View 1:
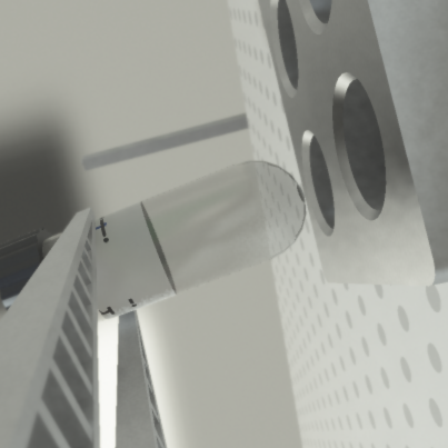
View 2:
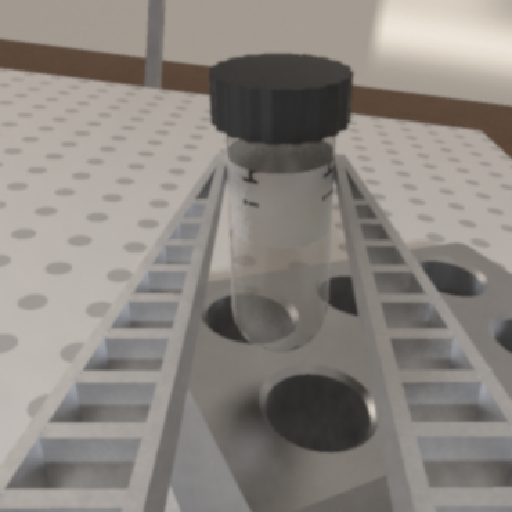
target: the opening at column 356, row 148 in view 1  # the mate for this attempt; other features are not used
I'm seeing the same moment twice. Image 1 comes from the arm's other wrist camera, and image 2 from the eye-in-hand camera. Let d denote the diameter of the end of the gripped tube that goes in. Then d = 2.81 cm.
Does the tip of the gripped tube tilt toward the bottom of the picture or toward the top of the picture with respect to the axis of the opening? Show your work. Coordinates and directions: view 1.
Tip at (300, 193)
50 mm back along its center line: (129, 258)
If it were straight, that would be at (123, 235)
The difference has a component of 24.3 px toward the bottom of the picture
At about 3.5 px/mm, that's 24.3 / 3.5 = 6.9 mm
Its tail end leans asin(6.9 / 50) = 8° that way, so its tip points toward the top of the picture
Answer: up
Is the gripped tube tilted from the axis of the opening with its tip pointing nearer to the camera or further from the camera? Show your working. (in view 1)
If it were straight, the gripped tube would be seen about 79° from end-on
It's seen about 78° from end-on
Its tail end leans 79 - 78 = 1° nearer to the camera, so its tip points further from the camera
Answer: further
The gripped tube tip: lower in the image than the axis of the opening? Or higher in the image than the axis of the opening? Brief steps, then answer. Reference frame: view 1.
Tip at (300, 193), opening at (356, 148)
Gap along the axis ≈ 11.2 mm
Pushed straight in, it lands at (343, 183)
Its miss has a component of 30.8 px toward the bottom of the picture
Scale that way ≈ 3.99 px/mm
Offset = 30.8 / 3.99 = 7.7 mm
Answer: lower
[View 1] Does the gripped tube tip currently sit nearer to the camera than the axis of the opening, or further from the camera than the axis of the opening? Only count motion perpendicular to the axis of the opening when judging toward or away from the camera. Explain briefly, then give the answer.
View 1: tip at (300, 193), opening at (356, 148)
View 2: tip at (279, 339), opening at (319, 404)
Let g be the gap along the axis, d the offset away from view 1's camera, and s the offset downward in view 1
s ≈ 7.7 mm
In view 1 it looks 15.4 mm out along the axis: 0.96 g + 0.28 d - 0.01 s = 15.4
In view 2 it looks -15.1 mm across the axis (right is positive): -0.51 d - 0.86 s = -15.1
Solving: g = 11.3 mm, d = 16.6 mm
Answer: further
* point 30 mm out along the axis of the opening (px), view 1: (229, 179)
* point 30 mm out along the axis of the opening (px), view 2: (335, 316)
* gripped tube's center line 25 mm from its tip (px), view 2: (280, 270)
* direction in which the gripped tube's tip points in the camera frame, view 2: [-0.01, 0.91, 0.41]
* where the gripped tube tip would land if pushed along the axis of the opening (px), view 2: (275, 370)
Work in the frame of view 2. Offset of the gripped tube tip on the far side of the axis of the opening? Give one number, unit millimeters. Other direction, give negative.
11.2
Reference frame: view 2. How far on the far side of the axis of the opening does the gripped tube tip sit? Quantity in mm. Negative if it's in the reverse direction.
11.2
